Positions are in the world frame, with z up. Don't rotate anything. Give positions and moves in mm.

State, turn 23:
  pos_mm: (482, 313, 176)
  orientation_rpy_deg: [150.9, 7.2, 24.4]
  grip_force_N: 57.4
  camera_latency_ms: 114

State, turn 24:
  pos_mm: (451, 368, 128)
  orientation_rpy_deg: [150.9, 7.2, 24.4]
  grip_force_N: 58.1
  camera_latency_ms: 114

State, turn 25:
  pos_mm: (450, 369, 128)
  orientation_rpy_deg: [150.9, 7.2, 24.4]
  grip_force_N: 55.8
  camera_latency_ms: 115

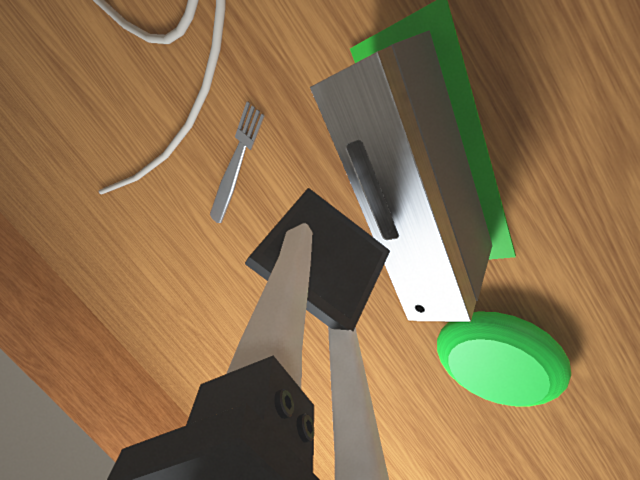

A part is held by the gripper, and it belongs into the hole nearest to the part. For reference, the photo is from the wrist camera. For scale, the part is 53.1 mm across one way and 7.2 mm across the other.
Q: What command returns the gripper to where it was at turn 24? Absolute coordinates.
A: (451, 368, 128)
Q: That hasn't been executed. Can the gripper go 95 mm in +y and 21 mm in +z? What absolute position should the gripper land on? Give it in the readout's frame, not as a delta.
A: (450, 464, 149)
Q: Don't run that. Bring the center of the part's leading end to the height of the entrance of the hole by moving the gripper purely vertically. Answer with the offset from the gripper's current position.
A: (0, 0, -14)
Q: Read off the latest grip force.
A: 55.8 N
